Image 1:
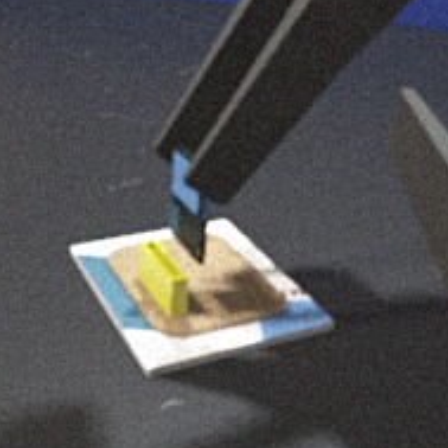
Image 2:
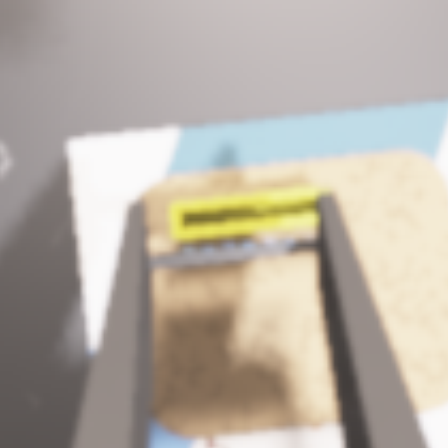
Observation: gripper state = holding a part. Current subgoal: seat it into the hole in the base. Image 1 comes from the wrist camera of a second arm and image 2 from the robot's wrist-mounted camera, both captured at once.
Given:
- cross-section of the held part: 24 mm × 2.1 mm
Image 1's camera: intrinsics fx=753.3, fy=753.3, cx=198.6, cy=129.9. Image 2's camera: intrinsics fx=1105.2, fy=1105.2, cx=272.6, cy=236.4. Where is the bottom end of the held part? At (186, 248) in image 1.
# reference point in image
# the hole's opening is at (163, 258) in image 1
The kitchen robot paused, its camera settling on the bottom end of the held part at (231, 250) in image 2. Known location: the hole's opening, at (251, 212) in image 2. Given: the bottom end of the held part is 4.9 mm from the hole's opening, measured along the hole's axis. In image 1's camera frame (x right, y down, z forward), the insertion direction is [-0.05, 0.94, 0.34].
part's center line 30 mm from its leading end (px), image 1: (192, 163)
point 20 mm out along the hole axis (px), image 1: (165, 204)
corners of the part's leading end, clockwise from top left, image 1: (169, 232), (174, 231), (204, 264), (198, 265)
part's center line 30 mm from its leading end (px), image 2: (234, 253)
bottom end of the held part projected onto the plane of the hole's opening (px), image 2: (231, 251)
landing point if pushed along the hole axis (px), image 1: (185, 261)

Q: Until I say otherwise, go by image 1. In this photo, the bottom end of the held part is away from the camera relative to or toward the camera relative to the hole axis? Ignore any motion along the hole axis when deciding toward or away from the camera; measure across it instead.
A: toward

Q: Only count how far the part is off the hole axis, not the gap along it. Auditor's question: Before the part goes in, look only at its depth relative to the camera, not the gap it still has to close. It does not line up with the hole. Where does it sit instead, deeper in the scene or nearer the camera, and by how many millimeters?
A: Nearer the camera, 1 mm

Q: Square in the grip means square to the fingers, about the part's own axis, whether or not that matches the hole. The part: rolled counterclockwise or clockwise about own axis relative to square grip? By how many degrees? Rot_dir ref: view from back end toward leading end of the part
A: counterclockwise, 3°

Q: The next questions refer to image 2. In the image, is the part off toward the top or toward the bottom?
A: Bottom

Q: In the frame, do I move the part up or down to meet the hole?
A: up
